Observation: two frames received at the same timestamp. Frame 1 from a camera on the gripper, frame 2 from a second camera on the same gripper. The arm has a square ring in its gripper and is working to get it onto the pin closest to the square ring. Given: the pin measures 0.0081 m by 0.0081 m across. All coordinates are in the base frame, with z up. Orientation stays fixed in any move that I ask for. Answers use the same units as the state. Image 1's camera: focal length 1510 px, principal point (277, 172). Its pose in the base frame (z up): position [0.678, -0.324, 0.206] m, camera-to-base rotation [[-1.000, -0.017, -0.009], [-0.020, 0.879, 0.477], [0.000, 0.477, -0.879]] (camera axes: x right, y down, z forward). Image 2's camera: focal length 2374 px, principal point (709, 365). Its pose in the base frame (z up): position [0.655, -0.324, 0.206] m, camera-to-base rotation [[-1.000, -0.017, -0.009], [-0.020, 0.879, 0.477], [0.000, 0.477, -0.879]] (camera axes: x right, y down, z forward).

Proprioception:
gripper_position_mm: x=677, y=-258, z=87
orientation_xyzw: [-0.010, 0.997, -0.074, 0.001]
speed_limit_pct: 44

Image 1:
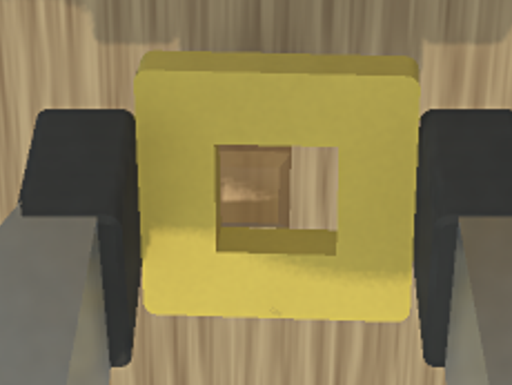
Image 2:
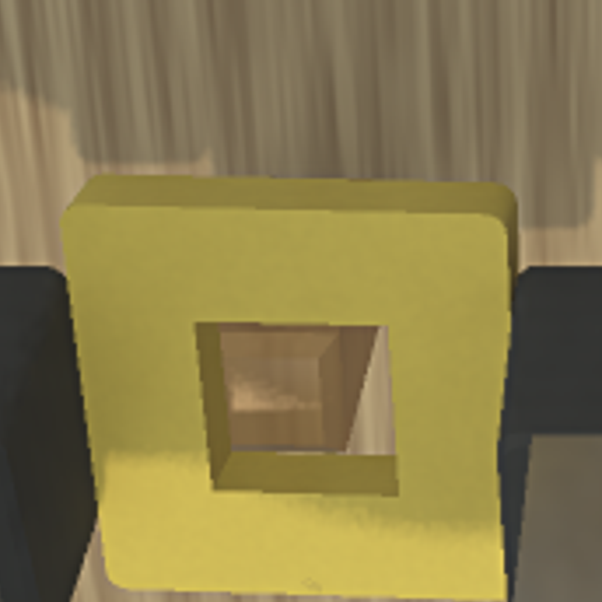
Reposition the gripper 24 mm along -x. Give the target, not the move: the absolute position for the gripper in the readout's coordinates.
x=653, y=-258, z=87
